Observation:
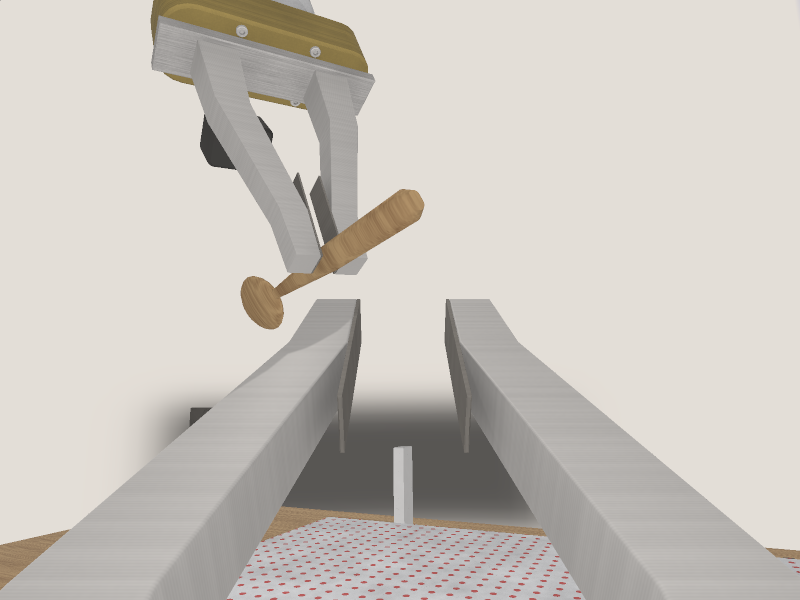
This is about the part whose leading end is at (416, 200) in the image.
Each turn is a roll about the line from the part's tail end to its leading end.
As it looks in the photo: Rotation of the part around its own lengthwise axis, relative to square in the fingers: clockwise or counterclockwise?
Counterclockwise
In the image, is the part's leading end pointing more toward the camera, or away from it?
Toward
